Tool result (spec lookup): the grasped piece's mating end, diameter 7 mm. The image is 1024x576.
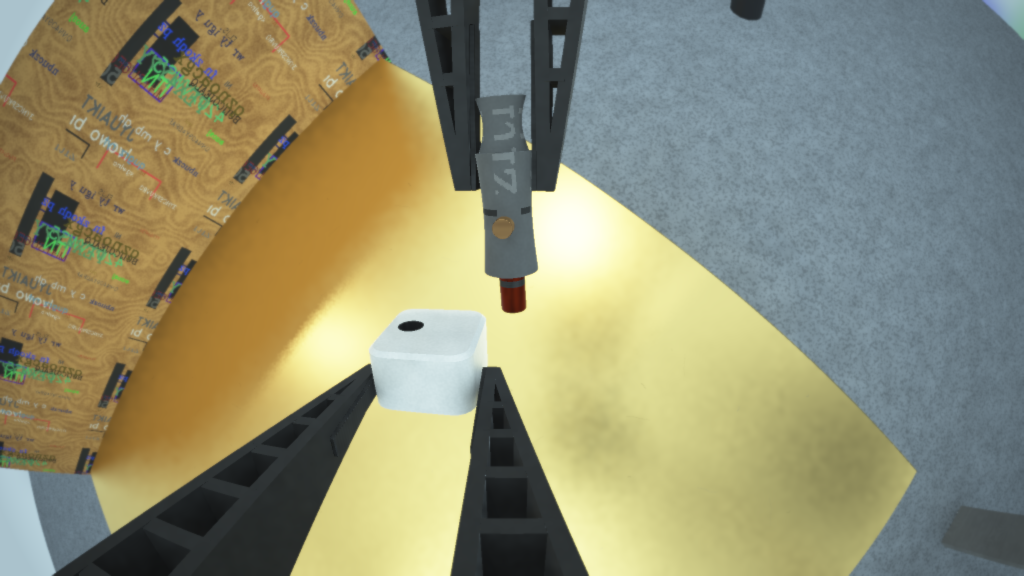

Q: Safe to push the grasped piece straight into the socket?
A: Not yet. Swing the grasped piece's rear end 3° to the right, pivoting on its tip. Move the grasped piece 31 mm to the left and 15 mm further from the camera. Then push it straight in.
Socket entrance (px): (410, 325)
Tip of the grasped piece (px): (514, 308)
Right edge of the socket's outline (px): (423, 325)
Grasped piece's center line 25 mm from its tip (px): (508, 219)
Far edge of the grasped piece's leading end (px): (512, 303)
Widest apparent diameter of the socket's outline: 25 px
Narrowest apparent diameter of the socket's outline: 10 px
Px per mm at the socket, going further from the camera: 1.3
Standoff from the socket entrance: 10 mm
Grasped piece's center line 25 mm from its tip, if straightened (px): (513, 218)
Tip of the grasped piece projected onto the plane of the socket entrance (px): (514, 340)
